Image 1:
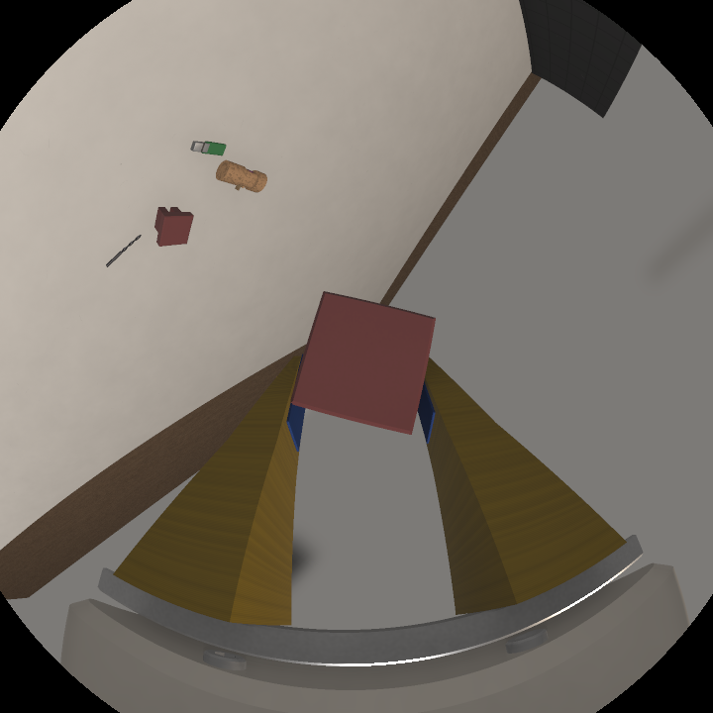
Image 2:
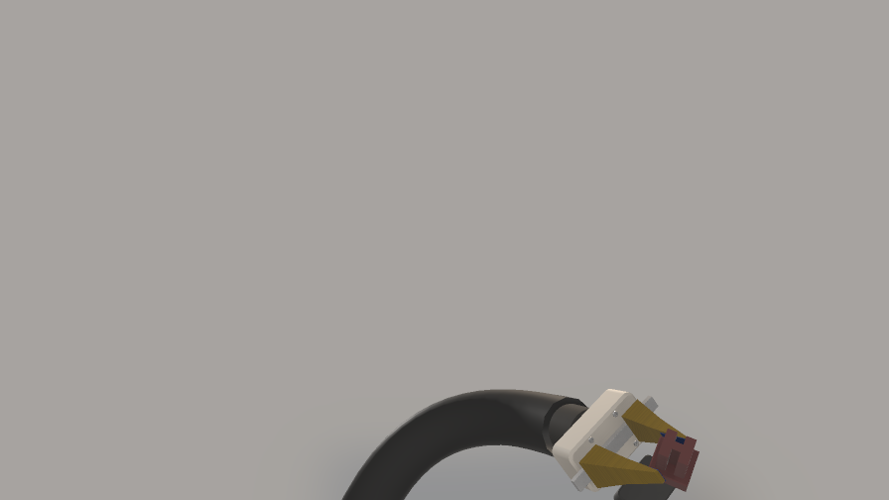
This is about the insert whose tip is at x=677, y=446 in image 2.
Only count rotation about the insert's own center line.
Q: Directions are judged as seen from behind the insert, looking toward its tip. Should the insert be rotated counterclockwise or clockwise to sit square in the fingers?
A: counterclockwise
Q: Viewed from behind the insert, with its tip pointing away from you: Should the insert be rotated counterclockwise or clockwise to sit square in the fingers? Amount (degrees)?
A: counterclockwise, 18°
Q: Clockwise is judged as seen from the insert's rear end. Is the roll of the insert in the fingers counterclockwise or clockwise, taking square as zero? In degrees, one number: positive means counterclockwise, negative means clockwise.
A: -18
